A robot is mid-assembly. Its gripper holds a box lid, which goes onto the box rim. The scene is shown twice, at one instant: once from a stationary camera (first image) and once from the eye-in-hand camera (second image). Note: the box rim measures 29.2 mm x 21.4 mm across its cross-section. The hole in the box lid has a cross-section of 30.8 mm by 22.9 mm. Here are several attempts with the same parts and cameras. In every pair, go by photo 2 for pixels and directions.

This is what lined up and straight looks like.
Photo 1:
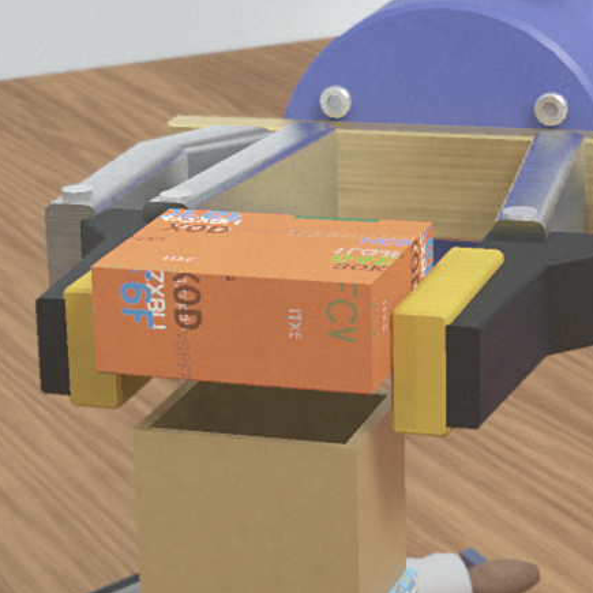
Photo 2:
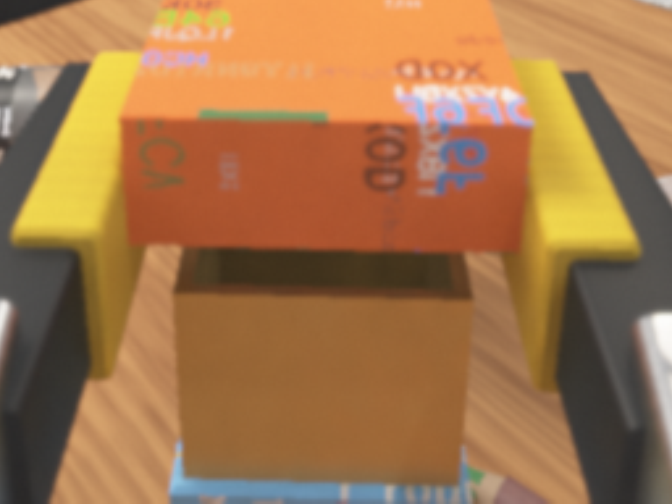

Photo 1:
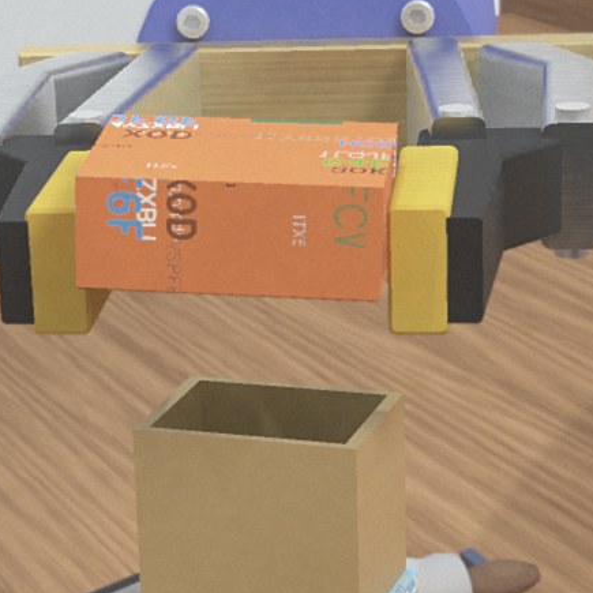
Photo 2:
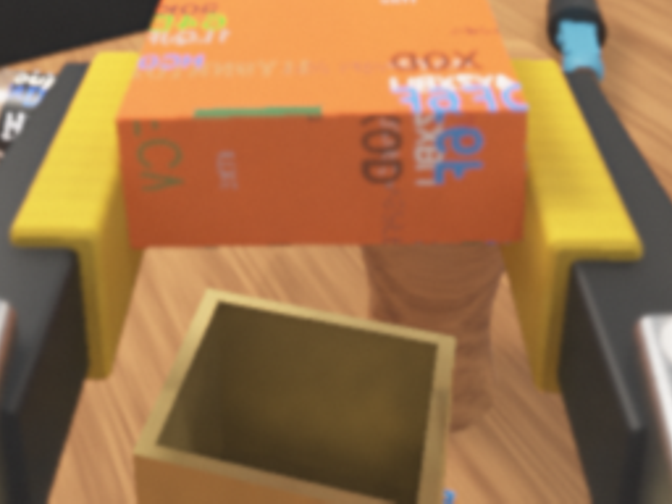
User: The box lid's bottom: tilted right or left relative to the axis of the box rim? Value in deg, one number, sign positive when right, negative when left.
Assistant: 3

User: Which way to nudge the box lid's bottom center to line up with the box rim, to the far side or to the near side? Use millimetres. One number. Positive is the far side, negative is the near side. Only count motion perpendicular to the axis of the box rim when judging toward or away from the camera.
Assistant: -9

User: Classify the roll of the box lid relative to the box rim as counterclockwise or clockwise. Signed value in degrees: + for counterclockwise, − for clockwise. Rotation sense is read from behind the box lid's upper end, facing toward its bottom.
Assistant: 12

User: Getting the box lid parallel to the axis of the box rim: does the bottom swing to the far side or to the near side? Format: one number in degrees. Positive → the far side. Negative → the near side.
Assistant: 2
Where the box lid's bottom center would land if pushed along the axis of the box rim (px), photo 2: (324, 323)

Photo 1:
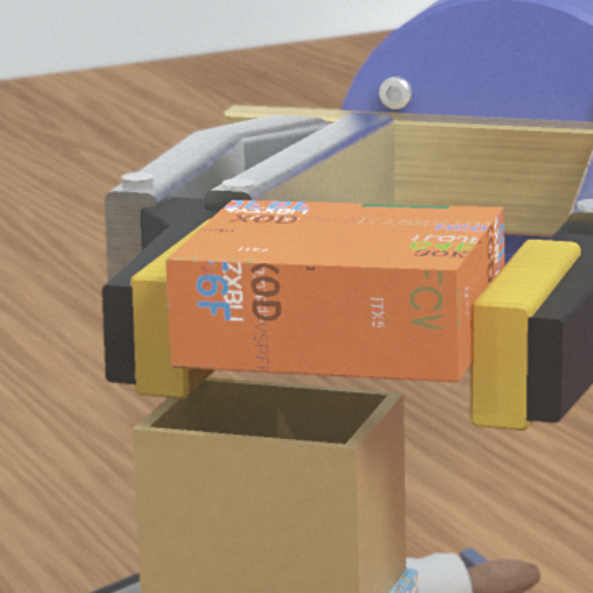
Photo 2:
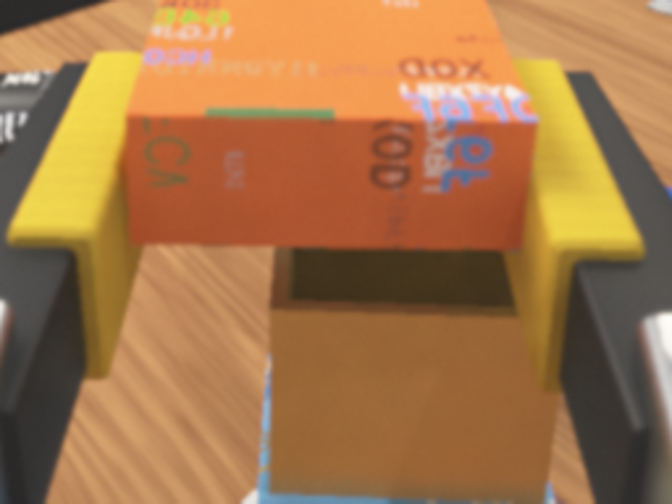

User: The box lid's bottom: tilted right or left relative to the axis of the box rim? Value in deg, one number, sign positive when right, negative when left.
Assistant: -1

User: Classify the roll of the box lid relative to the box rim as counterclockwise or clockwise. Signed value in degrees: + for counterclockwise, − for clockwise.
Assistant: 2

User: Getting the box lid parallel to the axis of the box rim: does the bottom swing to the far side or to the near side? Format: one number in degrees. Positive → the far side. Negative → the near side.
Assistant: 0
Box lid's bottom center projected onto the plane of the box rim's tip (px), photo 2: (320, 235)

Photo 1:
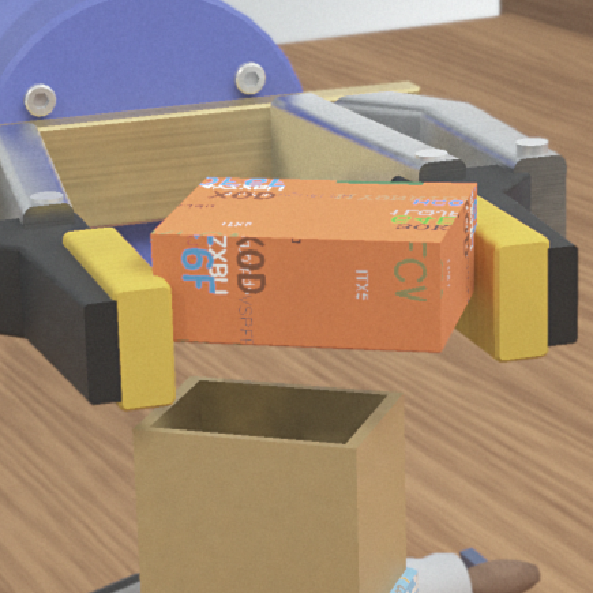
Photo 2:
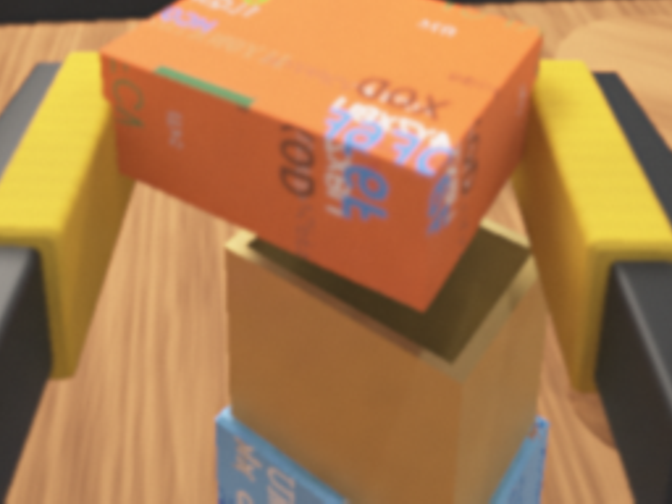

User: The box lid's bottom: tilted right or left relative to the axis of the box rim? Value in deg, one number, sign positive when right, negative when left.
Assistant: 0

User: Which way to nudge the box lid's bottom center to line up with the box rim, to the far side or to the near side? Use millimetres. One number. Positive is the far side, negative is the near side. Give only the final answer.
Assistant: 1

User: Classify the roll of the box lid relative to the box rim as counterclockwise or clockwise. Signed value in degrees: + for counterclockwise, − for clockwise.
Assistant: 5

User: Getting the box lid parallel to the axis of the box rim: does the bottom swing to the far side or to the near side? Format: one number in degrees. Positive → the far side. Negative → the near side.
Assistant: 0
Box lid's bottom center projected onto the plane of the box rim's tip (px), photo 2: (324, 249)

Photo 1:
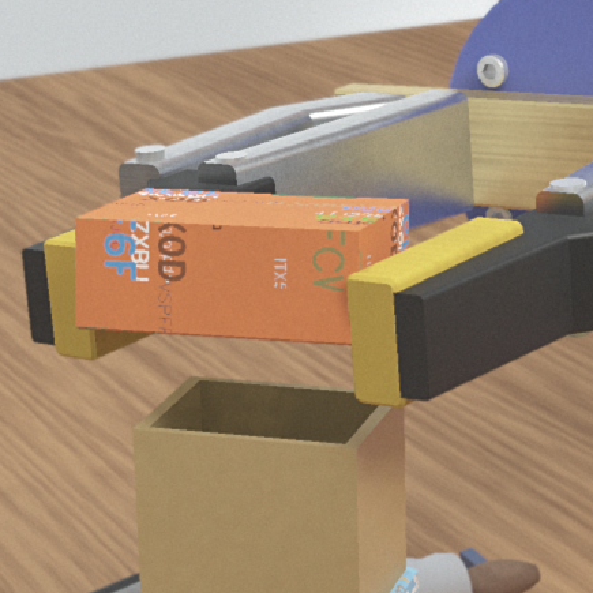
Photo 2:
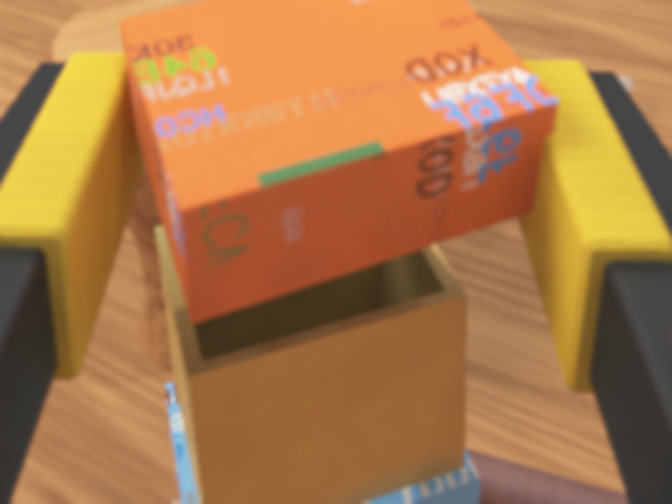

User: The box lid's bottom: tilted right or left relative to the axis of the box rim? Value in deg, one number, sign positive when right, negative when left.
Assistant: -2

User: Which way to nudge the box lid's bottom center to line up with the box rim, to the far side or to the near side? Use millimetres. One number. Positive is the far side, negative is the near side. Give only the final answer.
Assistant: 0

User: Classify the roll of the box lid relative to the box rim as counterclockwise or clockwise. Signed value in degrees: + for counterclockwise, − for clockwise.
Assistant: 3

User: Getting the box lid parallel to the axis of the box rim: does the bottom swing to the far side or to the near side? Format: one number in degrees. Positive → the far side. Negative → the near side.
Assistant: -7
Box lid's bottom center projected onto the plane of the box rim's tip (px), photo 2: (329, 254)
